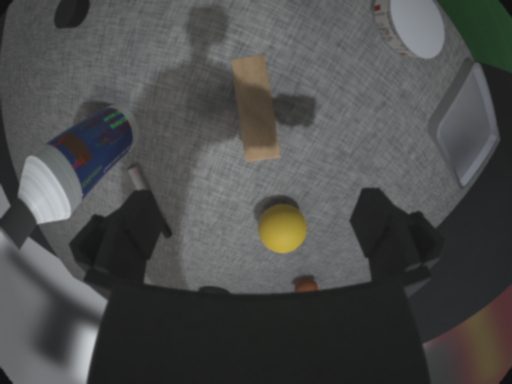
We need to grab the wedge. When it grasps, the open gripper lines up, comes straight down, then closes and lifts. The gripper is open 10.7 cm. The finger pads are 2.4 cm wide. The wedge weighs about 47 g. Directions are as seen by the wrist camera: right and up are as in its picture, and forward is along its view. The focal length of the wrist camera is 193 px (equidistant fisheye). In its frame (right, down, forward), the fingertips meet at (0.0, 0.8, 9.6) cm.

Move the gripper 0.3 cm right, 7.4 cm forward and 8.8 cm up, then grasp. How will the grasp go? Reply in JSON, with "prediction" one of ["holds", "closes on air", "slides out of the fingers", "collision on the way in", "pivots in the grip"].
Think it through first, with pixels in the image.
Open fingertips: (204, 109) and (314, 109)
Their height above the table: 2.4 cm
Way in: clear.
The fingers overlap it by 0.9 cm from their tips.
Width at the pads: 3.3 cm
Once gripped, the pads press on it about 10° from head-on.
Weight: about 47 g
Center of mass: (257, 116), 0.8 cm horizontally from the middle of where it's gripped
The pads can hold that.
Answer: {"prediction": "holds"}

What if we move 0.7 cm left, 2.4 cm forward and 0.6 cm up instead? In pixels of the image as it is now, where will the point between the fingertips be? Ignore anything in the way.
(245, 194)

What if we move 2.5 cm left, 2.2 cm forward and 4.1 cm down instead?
(218, 267)
